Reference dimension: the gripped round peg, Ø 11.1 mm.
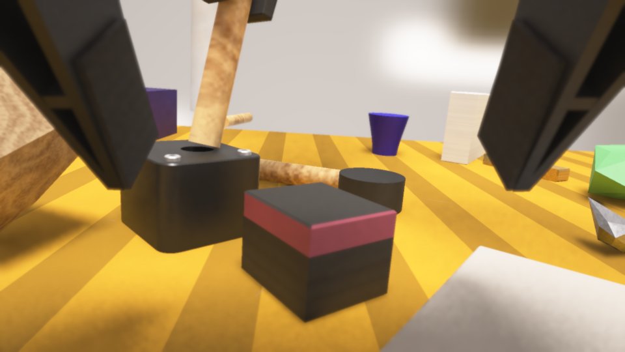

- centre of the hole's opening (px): (197,148)
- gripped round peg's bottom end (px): (204,144)
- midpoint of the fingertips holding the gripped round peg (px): (235,9)
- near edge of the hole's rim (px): (197,151)
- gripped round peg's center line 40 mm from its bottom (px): (228,34)
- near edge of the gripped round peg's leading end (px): (204,144)
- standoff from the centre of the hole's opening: 1.6 mm
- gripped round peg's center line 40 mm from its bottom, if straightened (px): (205,26)
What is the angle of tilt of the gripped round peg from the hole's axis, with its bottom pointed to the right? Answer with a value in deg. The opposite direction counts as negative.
-11.5
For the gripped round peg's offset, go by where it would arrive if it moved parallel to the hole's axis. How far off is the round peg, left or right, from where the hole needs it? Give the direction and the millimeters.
2.3 mm right
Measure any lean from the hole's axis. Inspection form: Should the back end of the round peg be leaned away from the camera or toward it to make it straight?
The back end should be leaned 9.5° toward the camera.
